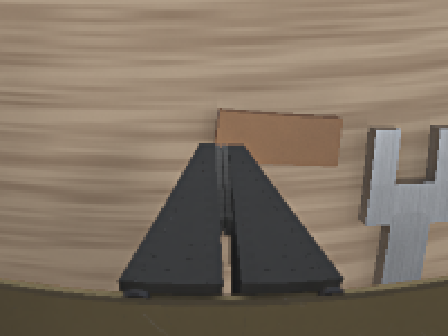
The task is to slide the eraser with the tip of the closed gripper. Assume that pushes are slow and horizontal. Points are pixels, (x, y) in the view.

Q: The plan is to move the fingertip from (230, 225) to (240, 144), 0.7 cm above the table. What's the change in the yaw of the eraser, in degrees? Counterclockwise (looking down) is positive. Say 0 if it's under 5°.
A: -17
